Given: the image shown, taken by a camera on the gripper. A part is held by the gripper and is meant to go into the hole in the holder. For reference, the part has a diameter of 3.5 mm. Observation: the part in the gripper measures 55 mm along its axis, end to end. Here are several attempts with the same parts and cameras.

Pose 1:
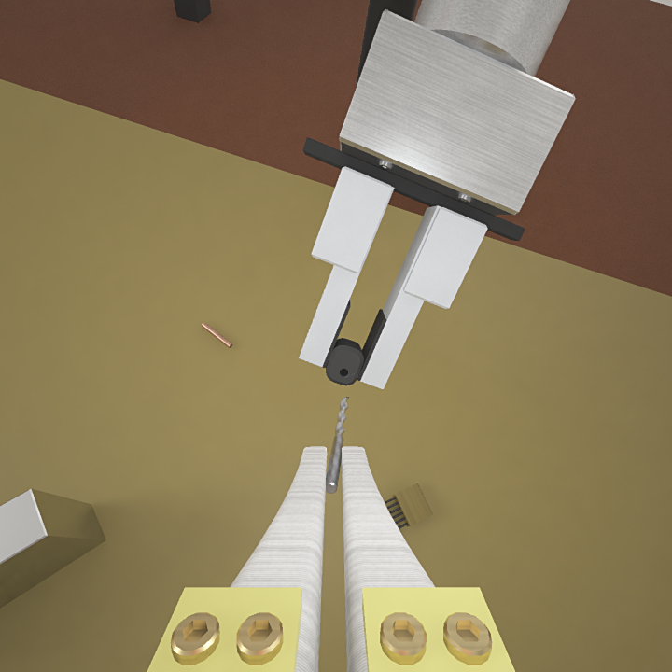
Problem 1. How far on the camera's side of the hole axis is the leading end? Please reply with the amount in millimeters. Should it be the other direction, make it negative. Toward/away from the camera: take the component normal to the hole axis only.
-1.2

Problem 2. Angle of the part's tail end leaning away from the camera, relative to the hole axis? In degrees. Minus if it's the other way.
3.7

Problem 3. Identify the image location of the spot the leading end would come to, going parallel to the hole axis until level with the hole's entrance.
[344, 375]

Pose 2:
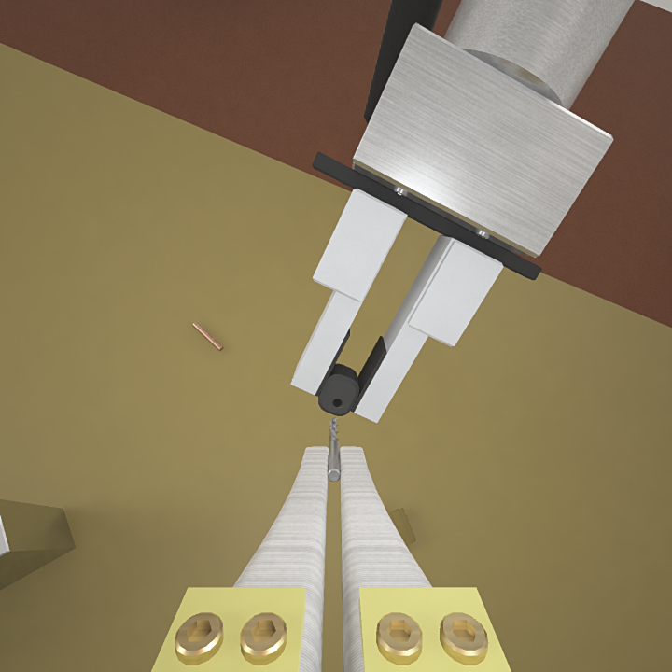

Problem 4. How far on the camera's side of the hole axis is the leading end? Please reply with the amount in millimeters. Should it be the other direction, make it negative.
0.4

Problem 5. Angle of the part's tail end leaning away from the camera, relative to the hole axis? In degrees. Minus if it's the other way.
-11.0

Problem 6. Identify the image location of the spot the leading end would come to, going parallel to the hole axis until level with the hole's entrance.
[334, 402]

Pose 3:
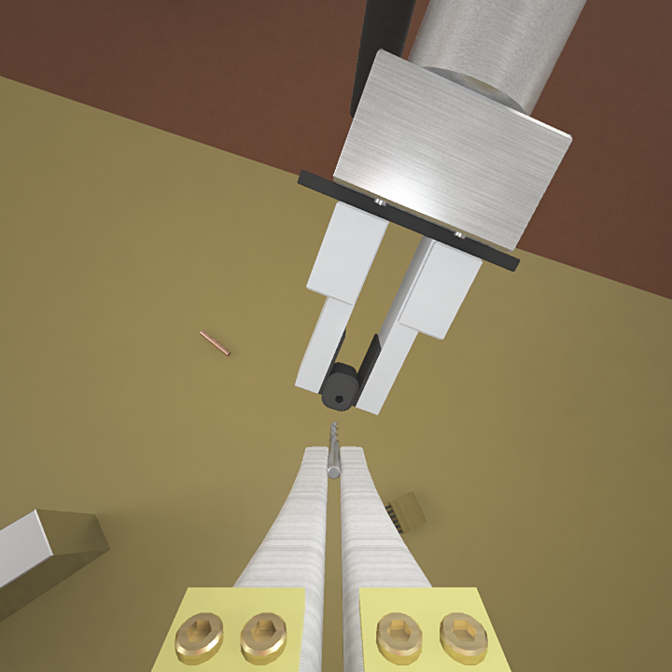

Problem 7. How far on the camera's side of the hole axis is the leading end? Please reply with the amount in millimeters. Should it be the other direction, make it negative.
3.1

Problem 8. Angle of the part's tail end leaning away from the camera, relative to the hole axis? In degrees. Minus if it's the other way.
-14.9

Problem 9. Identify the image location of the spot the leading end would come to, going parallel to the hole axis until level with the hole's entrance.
[334, 393]

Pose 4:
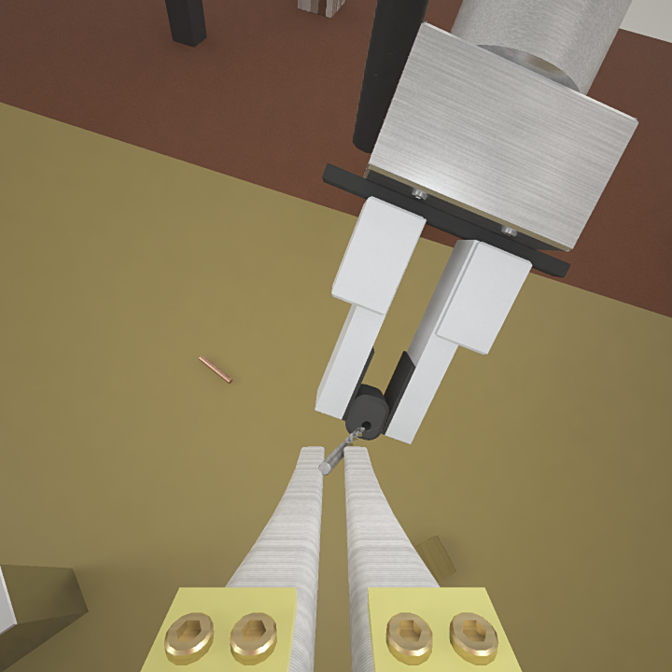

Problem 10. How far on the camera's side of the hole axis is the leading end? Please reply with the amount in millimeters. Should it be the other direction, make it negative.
1.4

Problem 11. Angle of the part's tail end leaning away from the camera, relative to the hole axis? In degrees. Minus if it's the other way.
-15.7

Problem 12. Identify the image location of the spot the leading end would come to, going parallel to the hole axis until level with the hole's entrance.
[359, 424]
